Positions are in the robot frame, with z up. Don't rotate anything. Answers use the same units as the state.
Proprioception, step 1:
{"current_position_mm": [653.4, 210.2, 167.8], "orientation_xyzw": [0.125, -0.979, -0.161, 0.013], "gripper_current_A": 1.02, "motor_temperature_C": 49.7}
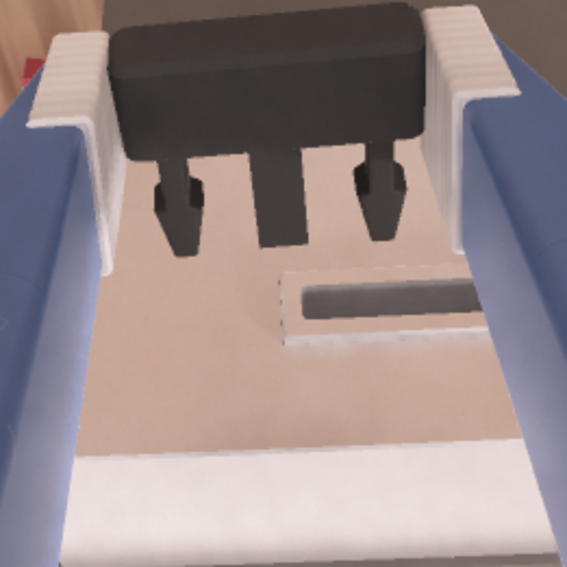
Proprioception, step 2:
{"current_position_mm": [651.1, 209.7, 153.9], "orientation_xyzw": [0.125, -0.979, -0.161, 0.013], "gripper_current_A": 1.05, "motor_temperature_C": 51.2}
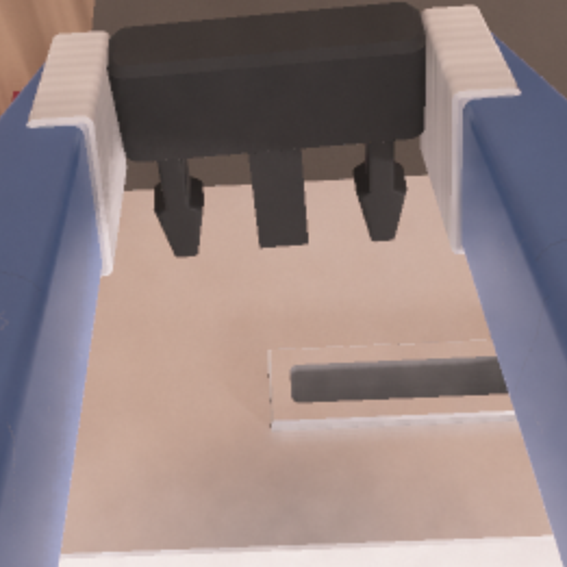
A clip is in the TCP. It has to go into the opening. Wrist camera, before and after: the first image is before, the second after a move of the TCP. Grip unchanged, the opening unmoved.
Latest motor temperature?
51.2 C
